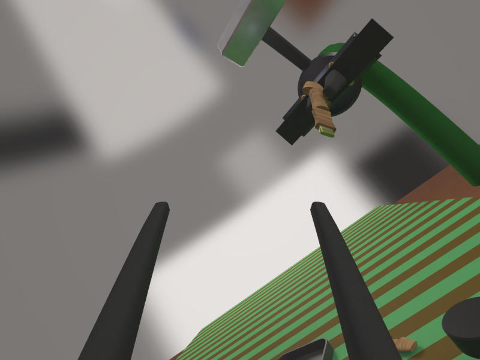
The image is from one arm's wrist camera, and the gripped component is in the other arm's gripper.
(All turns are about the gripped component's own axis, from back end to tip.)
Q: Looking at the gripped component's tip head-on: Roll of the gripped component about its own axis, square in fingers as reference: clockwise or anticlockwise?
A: Anticlockwise
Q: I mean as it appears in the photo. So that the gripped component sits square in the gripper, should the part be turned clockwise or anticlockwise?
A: Clockwise
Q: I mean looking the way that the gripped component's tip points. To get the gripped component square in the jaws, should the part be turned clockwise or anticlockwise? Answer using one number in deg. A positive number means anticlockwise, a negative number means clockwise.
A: 19
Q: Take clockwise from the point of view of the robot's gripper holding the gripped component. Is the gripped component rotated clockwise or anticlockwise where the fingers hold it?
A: Clockwise
